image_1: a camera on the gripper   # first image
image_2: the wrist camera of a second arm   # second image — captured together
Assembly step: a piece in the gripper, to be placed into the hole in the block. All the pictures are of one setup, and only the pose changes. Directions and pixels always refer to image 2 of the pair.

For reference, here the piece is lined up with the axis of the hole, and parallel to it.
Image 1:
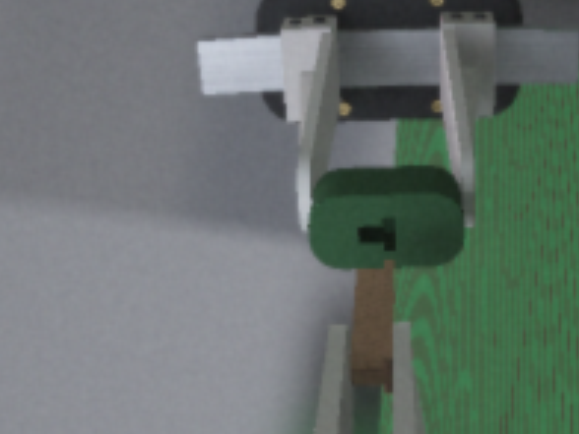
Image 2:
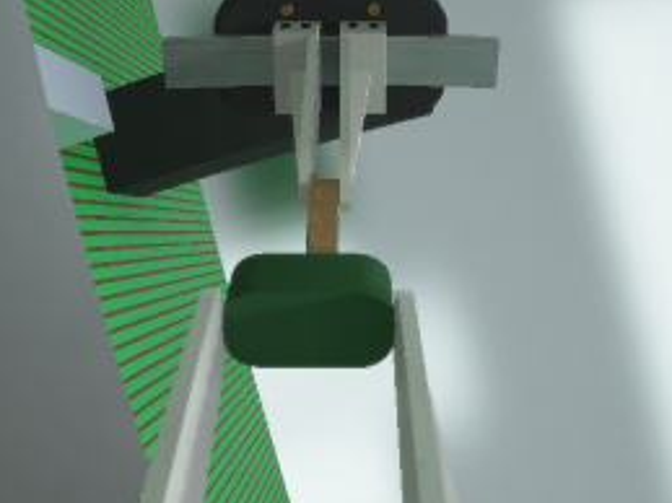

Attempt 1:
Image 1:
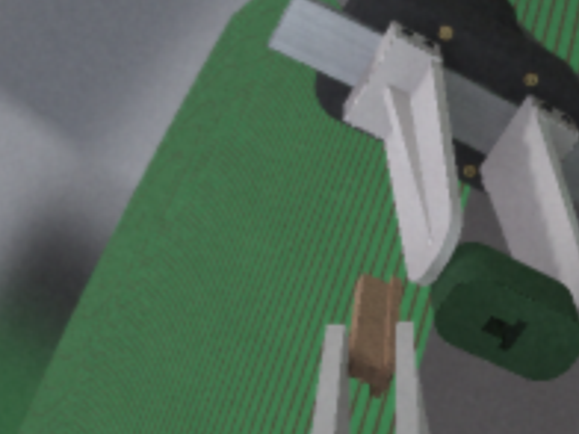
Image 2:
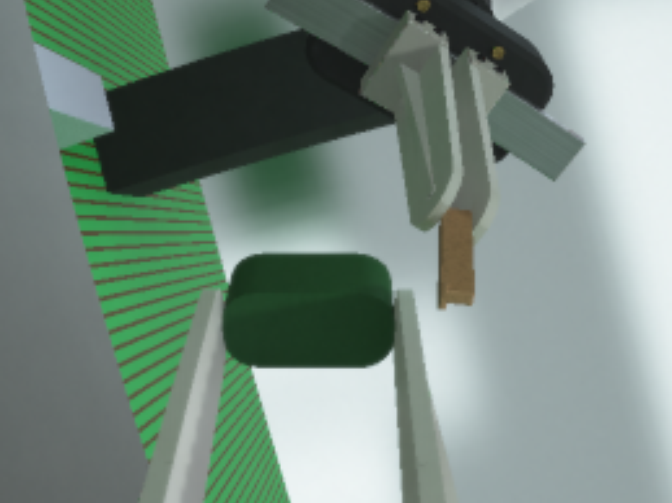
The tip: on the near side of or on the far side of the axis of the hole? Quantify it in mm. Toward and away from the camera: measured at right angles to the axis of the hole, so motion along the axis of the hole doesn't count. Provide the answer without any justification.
5.4 mm to the far side
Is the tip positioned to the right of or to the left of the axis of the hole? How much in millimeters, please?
29.9 mm right
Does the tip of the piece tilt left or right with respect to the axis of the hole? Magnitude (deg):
6 deg left
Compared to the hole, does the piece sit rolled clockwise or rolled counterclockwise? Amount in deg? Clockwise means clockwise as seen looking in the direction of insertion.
3 deg counterclockwise
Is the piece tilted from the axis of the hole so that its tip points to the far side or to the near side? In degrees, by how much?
3 deg to the far side
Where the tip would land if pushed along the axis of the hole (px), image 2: [456, 301]
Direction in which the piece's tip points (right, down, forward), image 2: [-0.12, 0.66, -0.74]
